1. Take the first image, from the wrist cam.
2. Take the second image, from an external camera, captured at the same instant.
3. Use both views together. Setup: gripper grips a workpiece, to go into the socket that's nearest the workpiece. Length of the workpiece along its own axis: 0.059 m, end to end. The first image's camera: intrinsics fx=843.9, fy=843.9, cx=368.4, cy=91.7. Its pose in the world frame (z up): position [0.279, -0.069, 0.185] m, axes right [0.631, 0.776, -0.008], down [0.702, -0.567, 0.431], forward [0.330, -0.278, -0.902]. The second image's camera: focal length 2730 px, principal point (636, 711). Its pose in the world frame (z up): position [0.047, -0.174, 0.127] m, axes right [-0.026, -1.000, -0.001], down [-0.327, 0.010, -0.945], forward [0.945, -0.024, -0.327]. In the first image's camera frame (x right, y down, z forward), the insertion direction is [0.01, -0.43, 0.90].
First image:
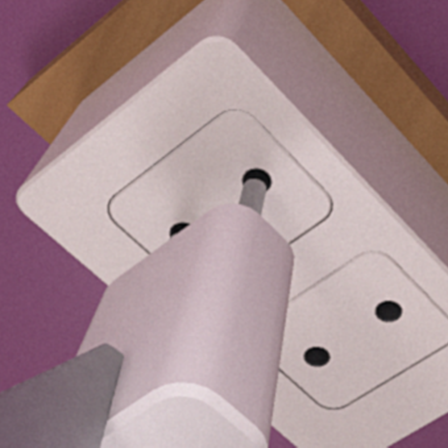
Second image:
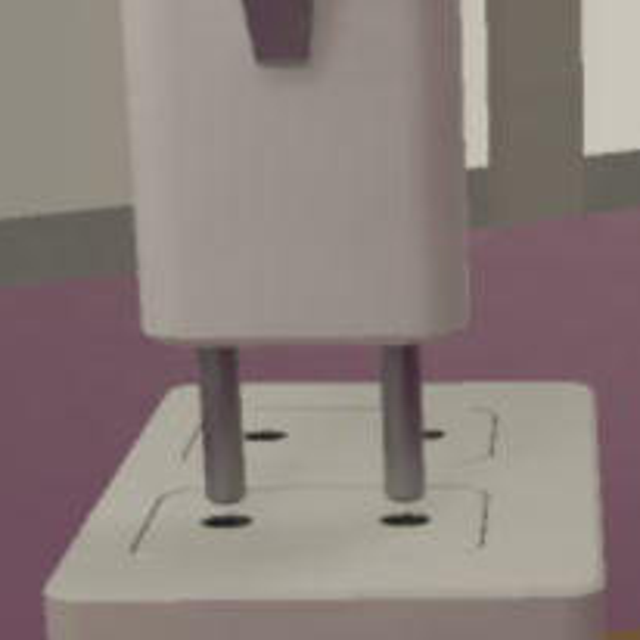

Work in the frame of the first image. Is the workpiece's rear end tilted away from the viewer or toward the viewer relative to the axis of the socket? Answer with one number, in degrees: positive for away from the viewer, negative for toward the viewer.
-0.2
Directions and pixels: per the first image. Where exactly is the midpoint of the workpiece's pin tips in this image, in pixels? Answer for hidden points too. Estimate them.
(217, 215)
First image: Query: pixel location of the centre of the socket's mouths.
(219, 208)
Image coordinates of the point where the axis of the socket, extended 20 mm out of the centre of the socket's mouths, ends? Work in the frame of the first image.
(199, 274)
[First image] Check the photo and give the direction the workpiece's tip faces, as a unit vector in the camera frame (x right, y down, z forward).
[0.01, -0.43, 0.90]
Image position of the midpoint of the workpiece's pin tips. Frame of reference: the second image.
(315, 499)
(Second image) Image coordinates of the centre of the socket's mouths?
(316, 520)
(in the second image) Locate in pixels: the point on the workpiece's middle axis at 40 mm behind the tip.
(298, 117)
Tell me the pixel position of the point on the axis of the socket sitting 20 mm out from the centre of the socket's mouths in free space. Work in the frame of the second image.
(308, 335)
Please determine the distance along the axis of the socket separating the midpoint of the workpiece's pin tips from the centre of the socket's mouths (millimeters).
2.3 mm
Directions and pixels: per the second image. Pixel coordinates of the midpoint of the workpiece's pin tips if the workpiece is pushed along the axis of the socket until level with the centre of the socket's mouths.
(316, 520)
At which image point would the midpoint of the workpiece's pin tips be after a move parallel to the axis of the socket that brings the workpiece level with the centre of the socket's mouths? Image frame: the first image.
(219, 208)
